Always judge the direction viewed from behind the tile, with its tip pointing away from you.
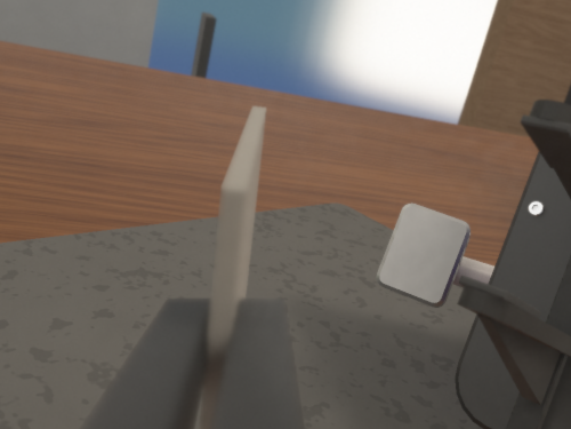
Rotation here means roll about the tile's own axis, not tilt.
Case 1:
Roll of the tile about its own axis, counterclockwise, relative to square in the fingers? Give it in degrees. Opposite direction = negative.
-7
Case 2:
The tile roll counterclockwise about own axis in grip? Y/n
No
